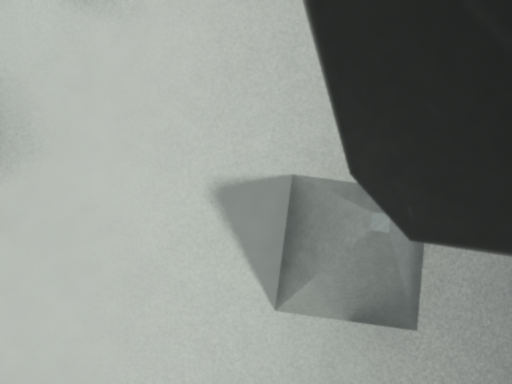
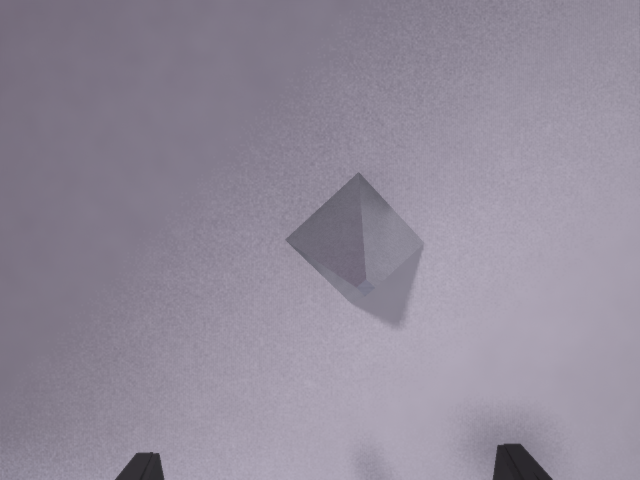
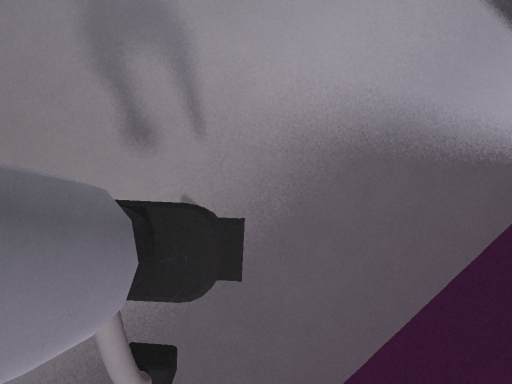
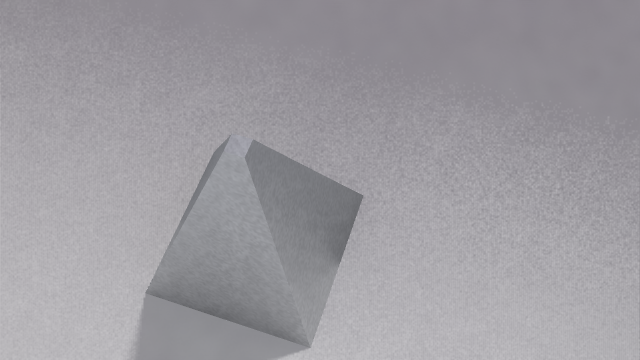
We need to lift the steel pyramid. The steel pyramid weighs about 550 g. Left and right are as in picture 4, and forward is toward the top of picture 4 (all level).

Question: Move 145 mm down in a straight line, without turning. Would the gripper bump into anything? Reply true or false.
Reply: true
